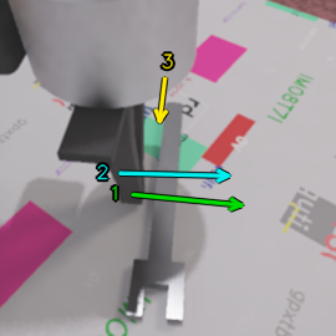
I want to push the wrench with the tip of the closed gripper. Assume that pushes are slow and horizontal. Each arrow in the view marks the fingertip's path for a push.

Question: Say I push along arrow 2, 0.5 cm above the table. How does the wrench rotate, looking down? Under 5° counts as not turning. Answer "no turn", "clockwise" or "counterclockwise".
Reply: clockwise
